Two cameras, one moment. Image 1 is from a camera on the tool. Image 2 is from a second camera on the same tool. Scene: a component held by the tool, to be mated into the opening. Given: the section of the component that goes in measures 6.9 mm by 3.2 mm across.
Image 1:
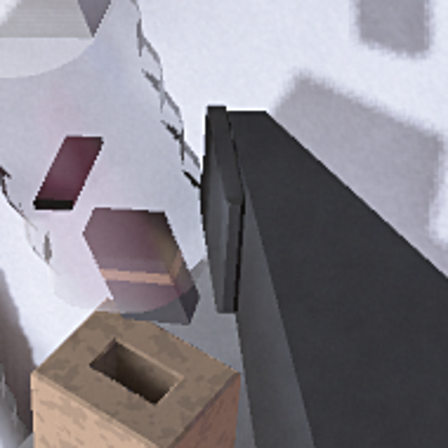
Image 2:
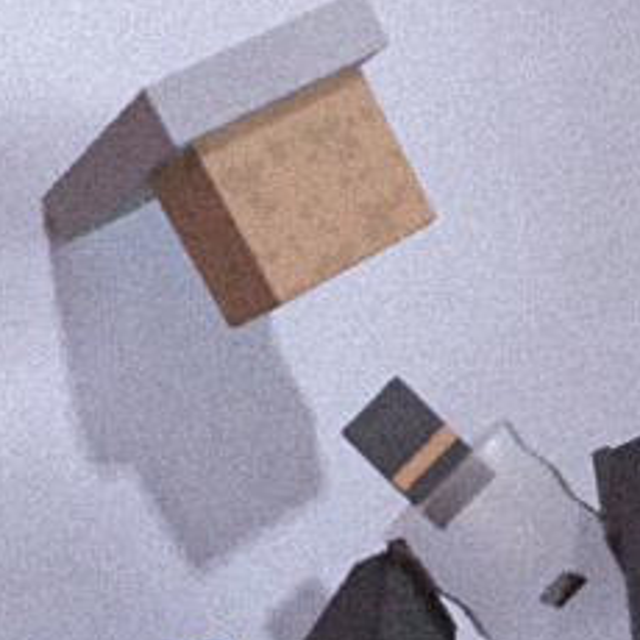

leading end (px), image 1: (162, 309)
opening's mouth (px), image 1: (135, 371)
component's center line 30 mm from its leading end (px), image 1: (57, 77)
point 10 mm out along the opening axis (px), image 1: (136, 303)
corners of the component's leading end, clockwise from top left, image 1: (134, 293), (201, 299), (190, 326), (123, 319)
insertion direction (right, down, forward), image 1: [0.03, 0.72, 0.69]
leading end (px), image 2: (367, 403)
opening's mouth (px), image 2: (333, 276)
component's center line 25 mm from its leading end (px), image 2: (569, 603)
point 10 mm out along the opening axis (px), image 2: (388, 379)
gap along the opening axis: 11 mm
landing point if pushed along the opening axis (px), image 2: (306, 290)
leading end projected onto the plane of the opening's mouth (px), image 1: (159, 383)
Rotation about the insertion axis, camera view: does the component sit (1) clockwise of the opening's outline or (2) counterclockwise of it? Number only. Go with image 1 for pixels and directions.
2
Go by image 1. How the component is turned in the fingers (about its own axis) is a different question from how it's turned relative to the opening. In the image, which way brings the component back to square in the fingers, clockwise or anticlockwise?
anticlockwise
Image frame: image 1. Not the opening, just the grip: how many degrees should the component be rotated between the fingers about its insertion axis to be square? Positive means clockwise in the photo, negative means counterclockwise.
-22°
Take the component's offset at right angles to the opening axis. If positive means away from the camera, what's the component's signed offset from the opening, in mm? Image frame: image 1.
-1 mm
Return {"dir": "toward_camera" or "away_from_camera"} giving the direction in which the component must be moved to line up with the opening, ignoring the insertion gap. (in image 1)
{"dir": "away_from_camera"}
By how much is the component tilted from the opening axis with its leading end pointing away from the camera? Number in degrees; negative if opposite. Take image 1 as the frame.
+1
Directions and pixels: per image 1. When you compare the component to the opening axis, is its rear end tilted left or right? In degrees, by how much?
left, 17°
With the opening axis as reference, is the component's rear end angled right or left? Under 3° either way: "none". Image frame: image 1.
left
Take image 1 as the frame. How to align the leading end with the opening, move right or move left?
left
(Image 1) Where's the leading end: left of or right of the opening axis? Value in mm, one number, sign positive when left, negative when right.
-2
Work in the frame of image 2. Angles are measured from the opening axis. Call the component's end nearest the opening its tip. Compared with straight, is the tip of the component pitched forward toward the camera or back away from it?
The tip is pitched back away from the camera.
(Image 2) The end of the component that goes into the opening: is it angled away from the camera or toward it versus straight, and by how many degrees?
Away from the camera, 5°
